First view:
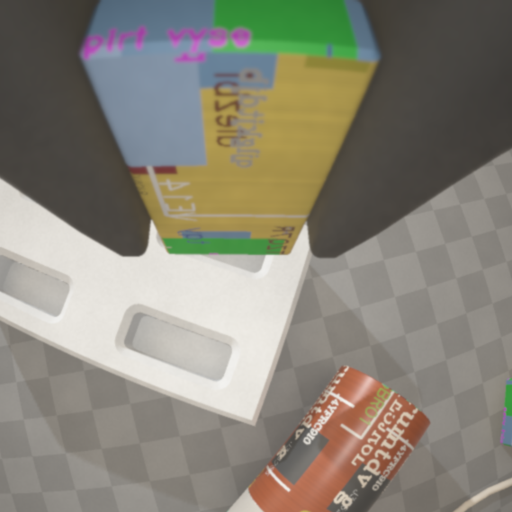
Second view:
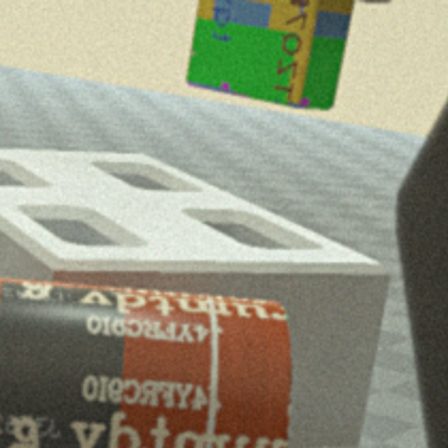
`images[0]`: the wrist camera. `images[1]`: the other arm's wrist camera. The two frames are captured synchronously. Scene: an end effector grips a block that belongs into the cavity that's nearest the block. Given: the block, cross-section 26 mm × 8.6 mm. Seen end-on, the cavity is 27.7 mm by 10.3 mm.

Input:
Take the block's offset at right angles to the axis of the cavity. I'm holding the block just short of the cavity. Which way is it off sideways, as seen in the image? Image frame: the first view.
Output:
Right.
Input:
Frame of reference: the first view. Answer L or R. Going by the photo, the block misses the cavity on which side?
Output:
R
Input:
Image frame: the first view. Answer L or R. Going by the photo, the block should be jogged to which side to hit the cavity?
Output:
L
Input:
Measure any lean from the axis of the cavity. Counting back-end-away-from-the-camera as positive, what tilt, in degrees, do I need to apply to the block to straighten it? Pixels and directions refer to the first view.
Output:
-3 degrees
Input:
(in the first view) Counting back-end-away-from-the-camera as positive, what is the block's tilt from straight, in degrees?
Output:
3 degrees
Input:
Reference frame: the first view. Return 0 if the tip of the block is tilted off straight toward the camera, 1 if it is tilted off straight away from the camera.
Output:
0
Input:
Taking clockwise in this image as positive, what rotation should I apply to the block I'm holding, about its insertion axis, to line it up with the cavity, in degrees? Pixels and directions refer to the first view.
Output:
+19°
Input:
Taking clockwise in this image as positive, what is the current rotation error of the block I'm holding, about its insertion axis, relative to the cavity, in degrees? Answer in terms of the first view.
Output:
-19°
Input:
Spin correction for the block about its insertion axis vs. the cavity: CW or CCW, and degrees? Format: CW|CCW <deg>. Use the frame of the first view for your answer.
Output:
CW 19
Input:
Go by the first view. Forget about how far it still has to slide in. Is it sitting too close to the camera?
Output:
Yes
